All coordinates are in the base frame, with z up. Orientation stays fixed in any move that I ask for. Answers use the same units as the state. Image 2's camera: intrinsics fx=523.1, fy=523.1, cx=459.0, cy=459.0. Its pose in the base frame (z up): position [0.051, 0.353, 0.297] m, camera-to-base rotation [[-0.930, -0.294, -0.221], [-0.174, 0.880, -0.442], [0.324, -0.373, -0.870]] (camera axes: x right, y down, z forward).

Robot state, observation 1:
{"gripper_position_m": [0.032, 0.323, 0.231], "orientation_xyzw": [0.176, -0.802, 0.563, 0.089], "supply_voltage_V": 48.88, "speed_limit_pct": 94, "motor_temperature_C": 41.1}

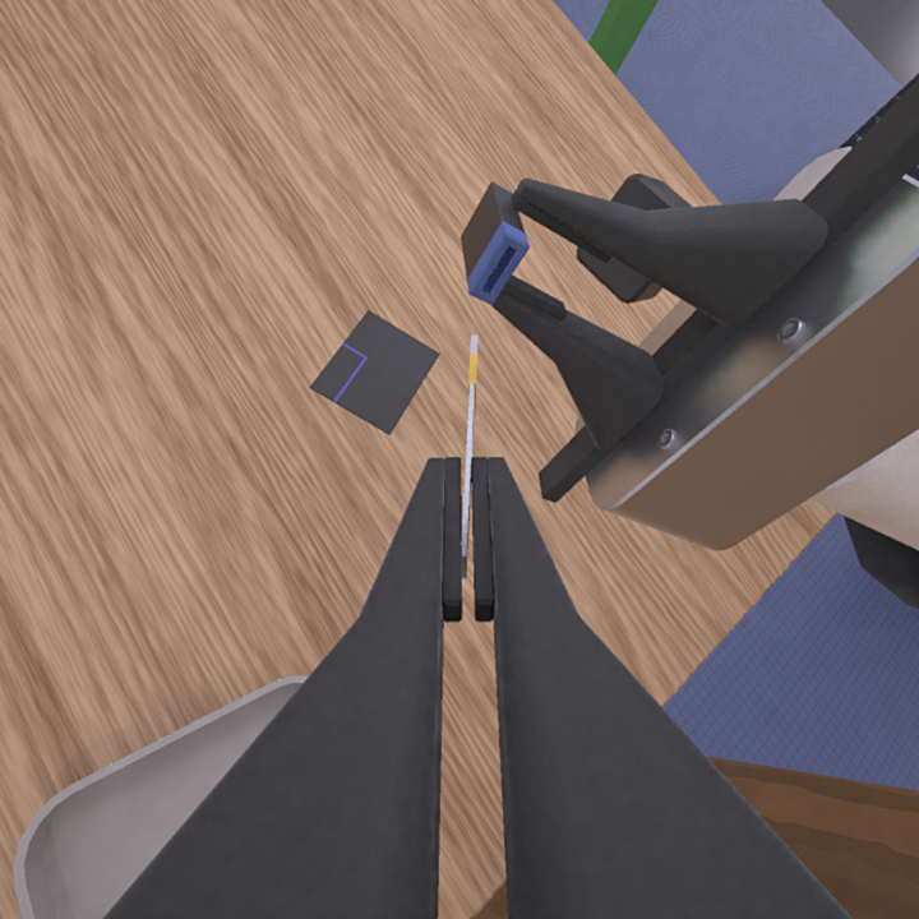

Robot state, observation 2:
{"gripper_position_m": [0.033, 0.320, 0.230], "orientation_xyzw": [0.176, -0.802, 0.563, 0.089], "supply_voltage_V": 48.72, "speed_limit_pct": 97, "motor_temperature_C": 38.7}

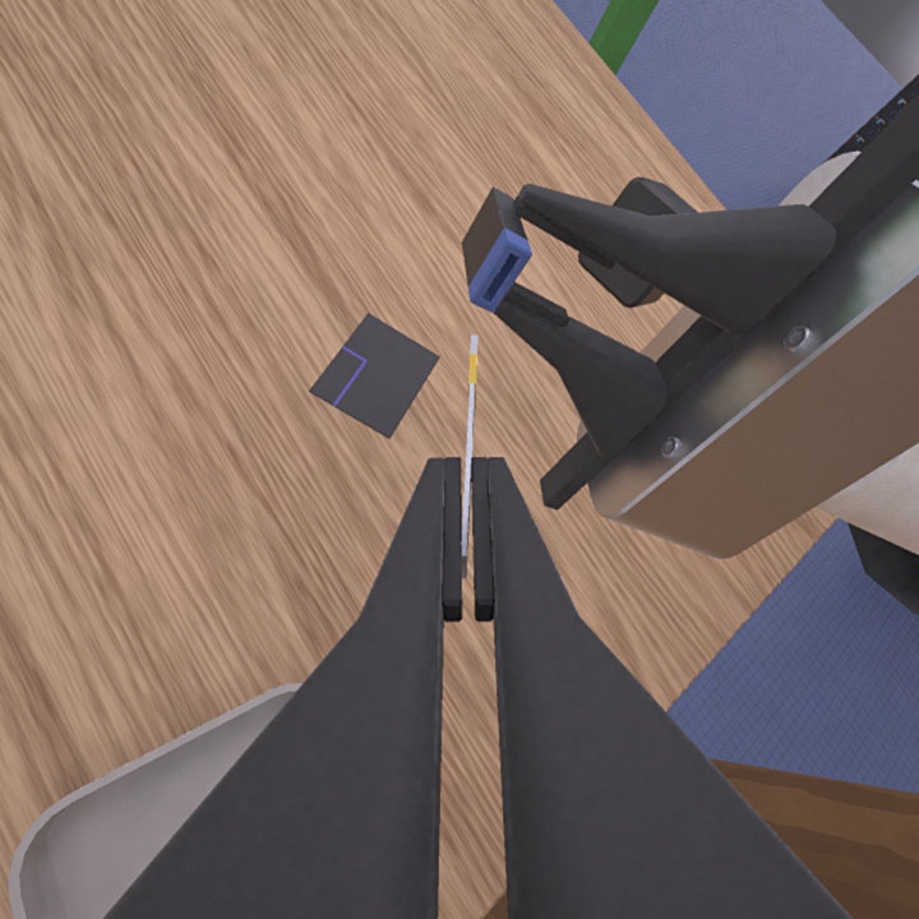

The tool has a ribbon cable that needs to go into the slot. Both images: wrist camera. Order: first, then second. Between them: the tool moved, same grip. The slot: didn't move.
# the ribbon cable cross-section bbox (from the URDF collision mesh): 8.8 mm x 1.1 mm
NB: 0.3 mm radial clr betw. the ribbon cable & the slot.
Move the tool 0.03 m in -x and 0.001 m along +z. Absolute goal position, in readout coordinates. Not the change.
[0.003, 0.320, 0.231]
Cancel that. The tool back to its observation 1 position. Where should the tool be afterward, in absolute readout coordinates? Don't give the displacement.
[0.032, 0.323, 0.231]
